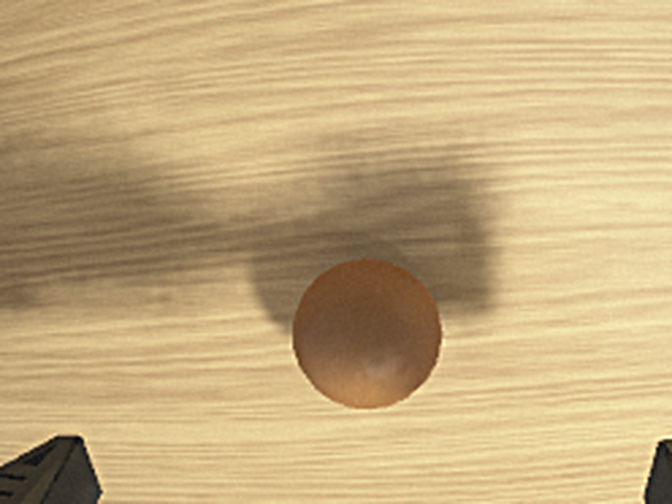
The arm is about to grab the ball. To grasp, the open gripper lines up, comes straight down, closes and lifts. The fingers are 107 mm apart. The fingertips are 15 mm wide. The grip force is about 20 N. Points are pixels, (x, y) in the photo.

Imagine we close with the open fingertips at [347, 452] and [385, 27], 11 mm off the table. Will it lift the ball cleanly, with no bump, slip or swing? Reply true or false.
true
